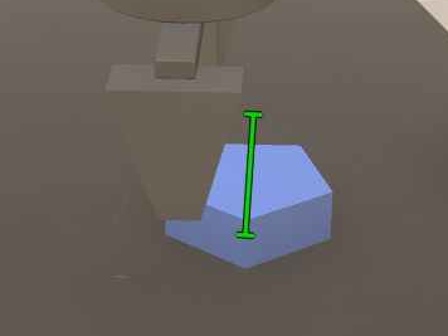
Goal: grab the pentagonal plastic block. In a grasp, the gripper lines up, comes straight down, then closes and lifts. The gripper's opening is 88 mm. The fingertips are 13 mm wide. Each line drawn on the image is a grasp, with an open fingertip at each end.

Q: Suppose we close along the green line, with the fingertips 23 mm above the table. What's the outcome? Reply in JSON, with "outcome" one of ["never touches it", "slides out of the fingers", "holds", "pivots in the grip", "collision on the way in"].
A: {"outcome": "never touches it"}
